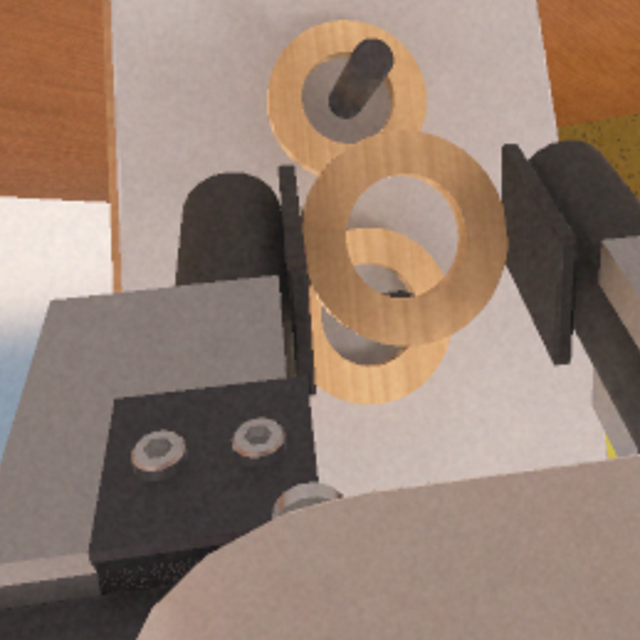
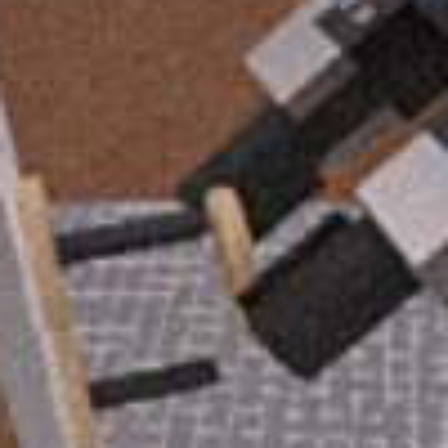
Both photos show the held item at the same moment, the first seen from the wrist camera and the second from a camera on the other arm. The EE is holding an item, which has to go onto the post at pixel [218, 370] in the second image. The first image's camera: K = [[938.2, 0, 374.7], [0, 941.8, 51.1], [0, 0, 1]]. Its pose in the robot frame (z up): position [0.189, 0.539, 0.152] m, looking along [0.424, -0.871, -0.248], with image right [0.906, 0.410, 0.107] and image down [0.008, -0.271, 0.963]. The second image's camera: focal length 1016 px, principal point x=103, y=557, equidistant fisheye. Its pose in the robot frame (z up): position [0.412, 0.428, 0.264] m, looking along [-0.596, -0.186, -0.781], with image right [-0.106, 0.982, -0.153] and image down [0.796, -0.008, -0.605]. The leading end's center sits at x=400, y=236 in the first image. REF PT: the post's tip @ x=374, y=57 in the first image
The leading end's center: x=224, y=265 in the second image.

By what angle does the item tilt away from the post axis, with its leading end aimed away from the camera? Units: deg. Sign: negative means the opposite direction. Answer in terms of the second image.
+3.3
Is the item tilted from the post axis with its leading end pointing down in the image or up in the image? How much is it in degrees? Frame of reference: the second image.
Down, 2.4 deg
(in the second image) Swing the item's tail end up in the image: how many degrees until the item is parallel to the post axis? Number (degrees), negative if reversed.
-2.4
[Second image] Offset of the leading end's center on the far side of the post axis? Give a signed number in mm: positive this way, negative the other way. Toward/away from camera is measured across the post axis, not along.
-18
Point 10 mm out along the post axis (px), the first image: x=385, y=39
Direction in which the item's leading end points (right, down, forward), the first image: [-0.19, 0.20, 0.96]
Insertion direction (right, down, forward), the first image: [-0.17, 0.26, 0.95]
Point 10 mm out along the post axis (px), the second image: x=263, y=361
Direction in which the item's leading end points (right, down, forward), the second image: [-0.97, 0.24, 0.09]
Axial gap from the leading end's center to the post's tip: 3 mm
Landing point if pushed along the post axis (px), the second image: x=207, y=268
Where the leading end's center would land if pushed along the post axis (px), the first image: x=395, y=237
